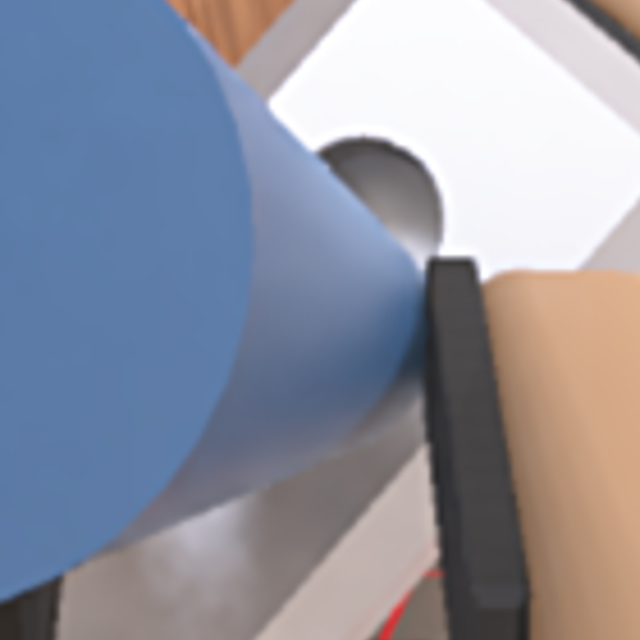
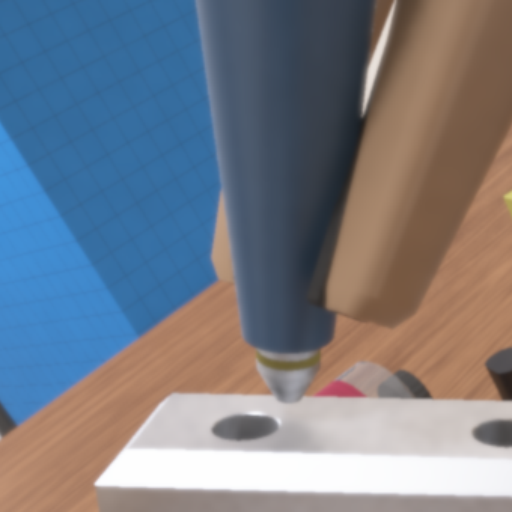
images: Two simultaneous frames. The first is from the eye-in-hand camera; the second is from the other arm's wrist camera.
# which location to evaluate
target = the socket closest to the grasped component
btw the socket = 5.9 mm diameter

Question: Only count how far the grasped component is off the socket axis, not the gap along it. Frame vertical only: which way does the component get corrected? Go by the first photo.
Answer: Toward the top
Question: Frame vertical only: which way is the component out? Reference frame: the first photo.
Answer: Toward the bottom
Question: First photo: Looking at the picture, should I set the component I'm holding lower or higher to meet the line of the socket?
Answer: higher
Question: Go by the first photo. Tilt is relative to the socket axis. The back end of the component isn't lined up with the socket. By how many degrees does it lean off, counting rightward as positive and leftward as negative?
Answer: -8°
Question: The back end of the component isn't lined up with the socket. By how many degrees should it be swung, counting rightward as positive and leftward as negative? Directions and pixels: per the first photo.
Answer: +8°
